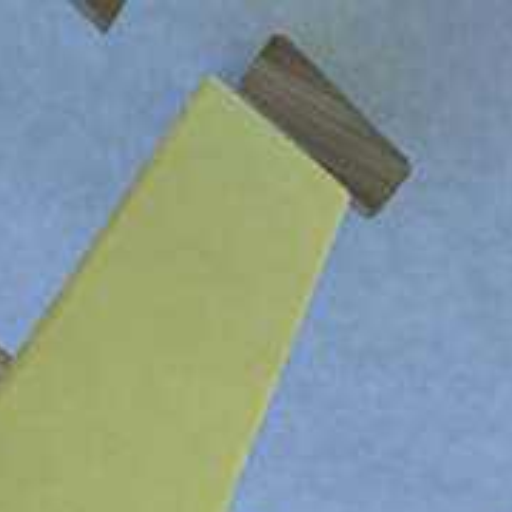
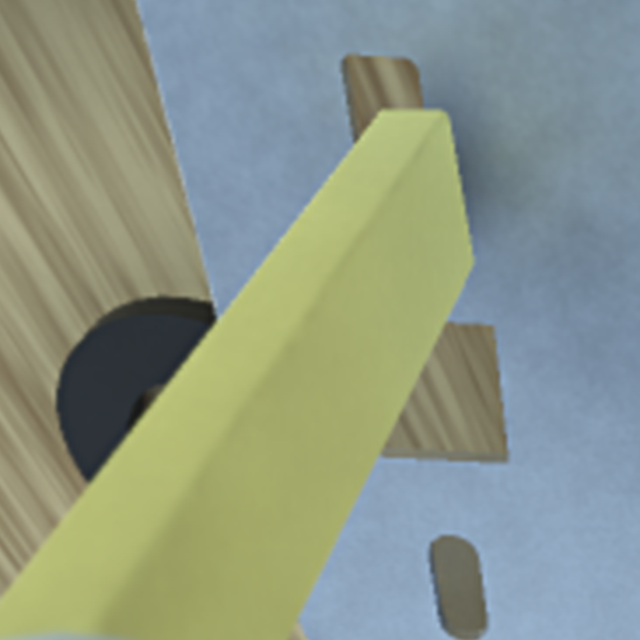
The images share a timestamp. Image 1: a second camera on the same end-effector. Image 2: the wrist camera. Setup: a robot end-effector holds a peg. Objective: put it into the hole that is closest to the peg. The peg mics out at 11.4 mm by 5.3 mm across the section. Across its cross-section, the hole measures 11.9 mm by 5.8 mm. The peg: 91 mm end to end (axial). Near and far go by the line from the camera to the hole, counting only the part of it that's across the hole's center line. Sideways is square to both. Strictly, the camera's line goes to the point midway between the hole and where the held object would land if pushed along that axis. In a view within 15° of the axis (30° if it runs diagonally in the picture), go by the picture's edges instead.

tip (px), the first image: [264, 164]
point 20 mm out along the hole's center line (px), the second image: [327, 242]
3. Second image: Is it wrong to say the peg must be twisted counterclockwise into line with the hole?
Yes
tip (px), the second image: [427, 192]
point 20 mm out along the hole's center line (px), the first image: [268, 237]
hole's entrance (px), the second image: [391, 143]
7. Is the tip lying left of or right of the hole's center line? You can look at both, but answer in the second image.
right
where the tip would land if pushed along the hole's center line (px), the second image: [438, 172]
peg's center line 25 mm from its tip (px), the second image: [345, 326]
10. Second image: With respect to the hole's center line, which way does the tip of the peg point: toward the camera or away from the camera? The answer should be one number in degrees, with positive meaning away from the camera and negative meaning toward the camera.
0
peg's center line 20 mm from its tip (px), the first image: [203, 280]
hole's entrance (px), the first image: [325, 130]
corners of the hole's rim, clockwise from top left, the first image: [277, 27], [415, 167], [369, 224], [231, 92]
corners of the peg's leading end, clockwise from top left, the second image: [376, 109], [447, 110], [475, 269], [409, 269]
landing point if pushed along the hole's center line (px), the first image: [276, 143]
